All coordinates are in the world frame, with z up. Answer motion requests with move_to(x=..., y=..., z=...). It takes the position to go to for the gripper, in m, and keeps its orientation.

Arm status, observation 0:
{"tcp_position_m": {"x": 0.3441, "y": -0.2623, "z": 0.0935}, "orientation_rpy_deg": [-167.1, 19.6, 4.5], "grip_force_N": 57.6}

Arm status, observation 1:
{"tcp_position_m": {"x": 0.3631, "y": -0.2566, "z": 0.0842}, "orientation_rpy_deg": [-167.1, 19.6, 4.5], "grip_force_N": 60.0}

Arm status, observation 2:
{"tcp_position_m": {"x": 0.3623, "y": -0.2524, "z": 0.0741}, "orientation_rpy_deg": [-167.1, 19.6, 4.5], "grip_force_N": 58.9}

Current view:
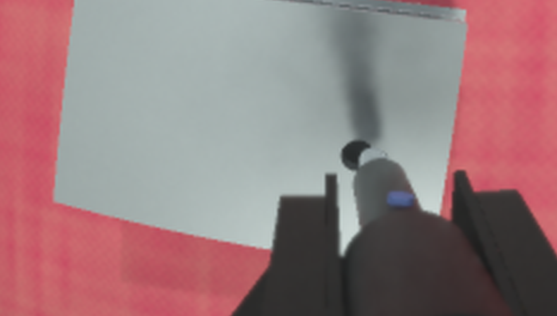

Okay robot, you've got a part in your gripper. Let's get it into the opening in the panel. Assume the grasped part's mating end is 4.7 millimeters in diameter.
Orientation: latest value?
[-167.1, 19.6, 4.5]

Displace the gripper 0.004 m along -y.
move_to(x=0.3623, y=-0.2564, z=0.0741)
